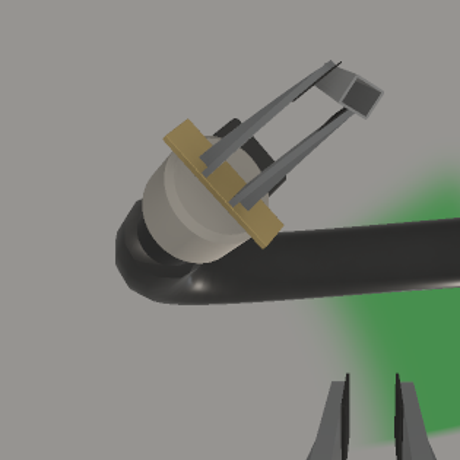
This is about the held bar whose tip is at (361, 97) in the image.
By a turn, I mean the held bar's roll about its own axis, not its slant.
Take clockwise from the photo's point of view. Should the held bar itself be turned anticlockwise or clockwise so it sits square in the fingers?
Clockwise

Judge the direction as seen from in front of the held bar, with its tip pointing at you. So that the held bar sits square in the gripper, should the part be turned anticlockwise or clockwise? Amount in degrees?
Clockwise, 19°
